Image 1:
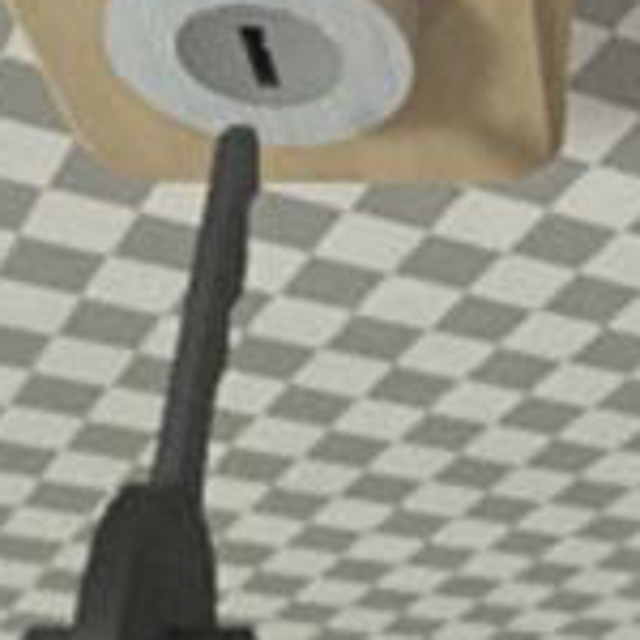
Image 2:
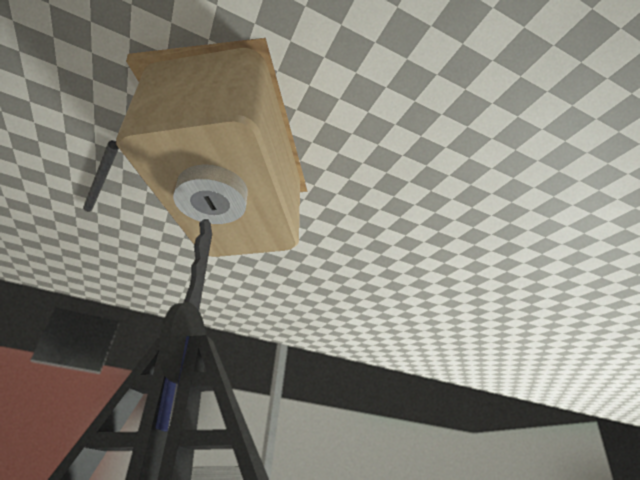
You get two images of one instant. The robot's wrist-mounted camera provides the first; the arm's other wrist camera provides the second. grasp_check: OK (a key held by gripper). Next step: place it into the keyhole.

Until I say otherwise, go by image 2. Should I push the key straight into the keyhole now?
Yes. It's lined up and straight, so guide it straight in.

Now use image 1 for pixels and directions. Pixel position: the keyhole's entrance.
[260, 57]

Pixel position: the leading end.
[246, 133]

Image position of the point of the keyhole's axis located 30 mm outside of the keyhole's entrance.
[200, 380]

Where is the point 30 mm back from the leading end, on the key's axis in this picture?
[181, 479]

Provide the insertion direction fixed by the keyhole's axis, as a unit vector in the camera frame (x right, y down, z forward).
[0.00, -0.83, 0.56]

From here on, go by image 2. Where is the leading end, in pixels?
[206, 221]

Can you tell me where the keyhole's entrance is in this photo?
[210, 203]

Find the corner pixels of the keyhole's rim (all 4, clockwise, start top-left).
[203, 196], [208, 195], [217, 209], [211, 210]

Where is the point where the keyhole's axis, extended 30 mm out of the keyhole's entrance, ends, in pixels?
[196, 279]

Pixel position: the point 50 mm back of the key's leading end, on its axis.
[179, 370]

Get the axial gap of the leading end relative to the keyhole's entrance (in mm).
8 mm

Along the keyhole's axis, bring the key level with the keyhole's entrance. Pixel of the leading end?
[210, 203]

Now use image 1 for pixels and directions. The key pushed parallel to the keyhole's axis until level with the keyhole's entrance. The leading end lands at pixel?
[260, 57]
